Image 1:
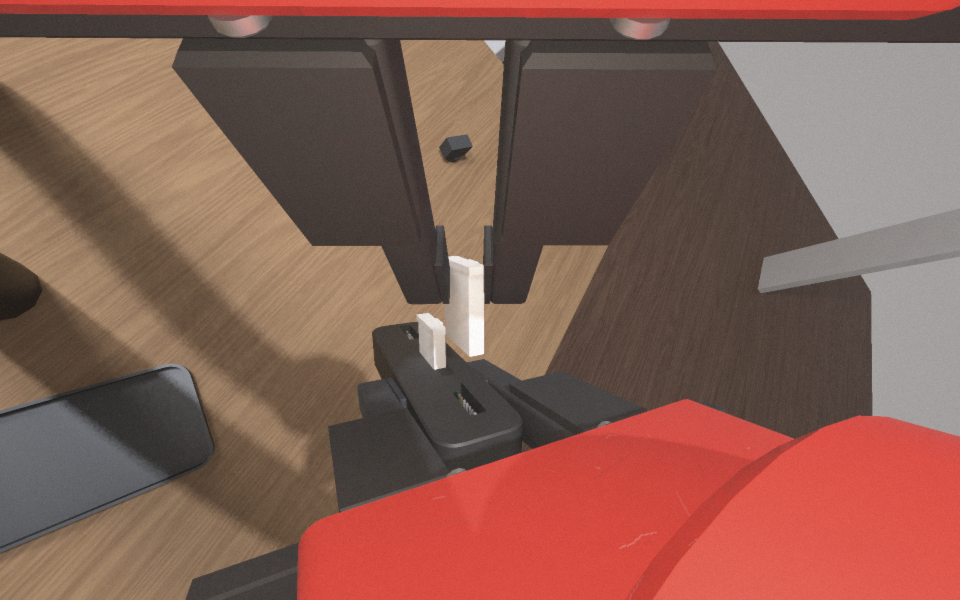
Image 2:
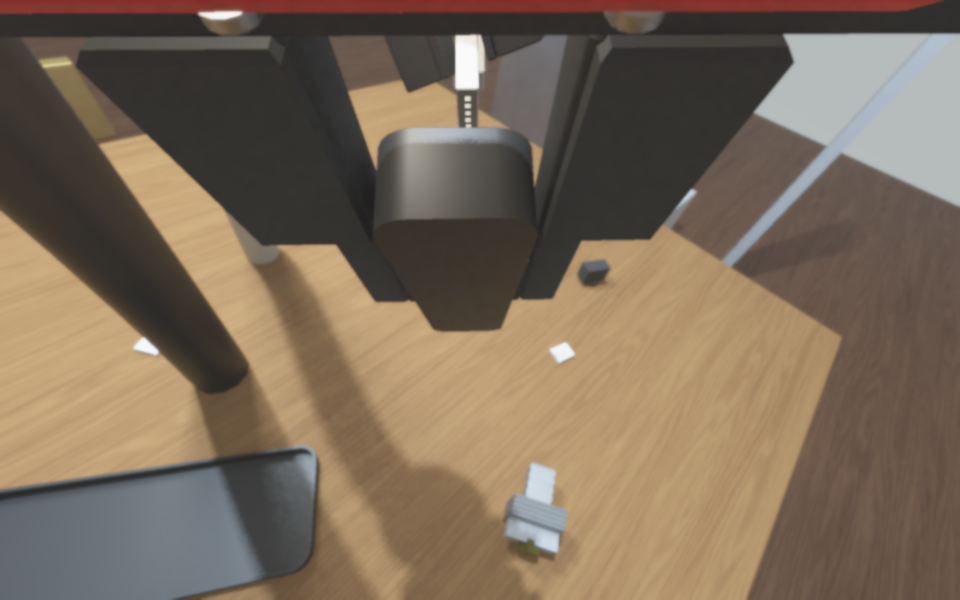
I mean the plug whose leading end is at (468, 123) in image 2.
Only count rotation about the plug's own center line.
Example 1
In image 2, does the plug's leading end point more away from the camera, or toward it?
toward
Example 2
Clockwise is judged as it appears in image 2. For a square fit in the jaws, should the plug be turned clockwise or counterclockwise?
counterclockwise
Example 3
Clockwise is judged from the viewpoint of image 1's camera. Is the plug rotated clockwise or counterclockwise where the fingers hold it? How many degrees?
24.7 deg counterclockwise
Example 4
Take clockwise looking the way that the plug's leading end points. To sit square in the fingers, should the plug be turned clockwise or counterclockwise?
clockwise
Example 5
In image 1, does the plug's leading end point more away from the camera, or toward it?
away
